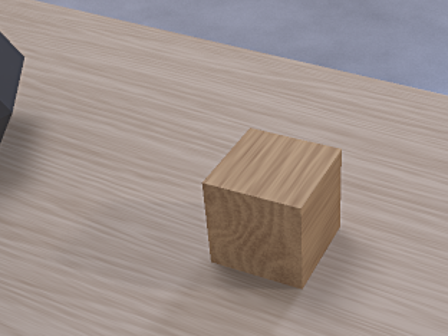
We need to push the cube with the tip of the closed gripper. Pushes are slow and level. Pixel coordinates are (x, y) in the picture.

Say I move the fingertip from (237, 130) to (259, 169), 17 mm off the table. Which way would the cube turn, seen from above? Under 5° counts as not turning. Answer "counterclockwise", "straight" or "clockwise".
straight
